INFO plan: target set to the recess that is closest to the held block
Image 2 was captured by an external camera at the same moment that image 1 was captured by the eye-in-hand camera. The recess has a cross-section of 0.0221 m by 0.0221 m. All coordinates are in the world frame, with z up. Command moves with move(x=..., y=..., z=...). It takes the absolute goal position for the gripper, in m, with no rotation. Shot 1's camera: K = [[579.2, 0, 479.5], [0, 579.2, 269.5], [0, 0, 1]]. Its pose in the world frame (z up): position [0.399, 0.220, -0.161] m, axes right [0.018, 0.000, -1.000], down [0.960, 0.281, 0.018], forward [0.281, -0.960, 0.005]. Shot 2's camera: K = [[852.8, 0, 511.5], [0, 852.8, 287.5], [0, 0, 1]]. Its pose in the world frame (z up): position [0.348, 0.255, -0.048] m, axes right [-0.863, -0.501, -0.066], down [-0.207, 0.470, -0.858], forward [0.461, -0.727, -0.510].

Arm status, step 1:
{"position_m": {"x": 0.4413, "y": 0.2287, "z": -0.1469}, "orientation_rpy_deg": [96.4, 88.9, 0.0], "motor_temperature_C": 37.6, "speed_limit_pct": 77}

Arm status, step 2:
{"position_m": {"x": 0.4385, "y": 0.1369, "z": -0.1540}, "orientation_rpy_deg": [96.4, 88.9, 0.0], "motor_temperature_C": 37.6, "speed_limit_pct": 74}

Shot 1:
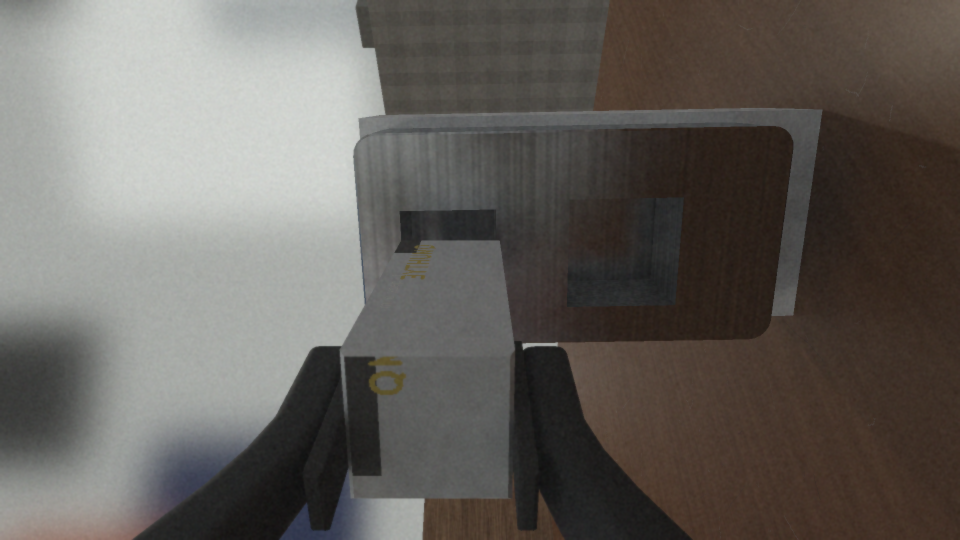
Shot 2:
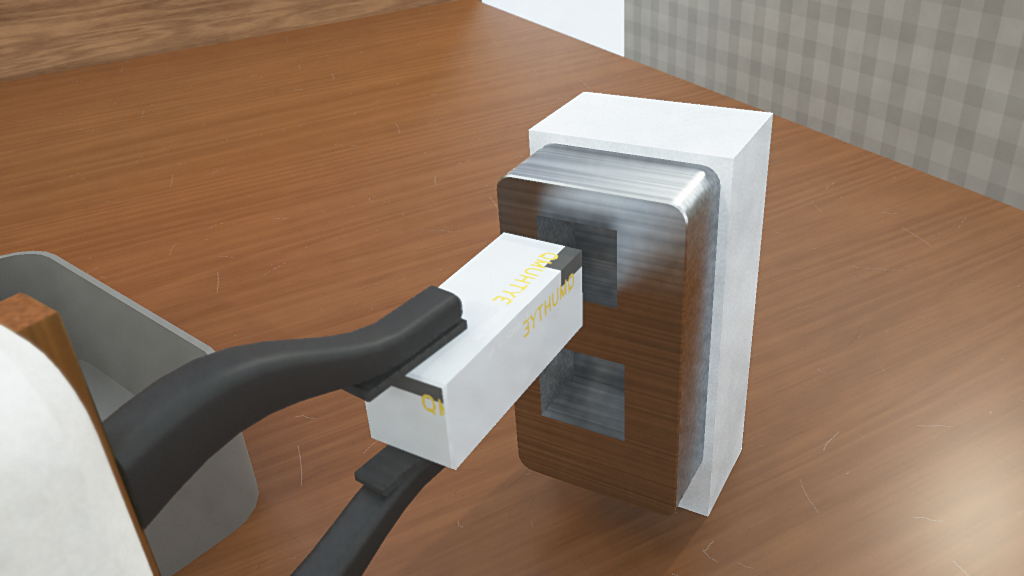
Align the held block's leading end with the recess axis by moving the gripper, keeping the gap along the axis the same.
move(x=0.4342, y=0.1369, z=-0.1532)

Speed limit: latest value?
74%
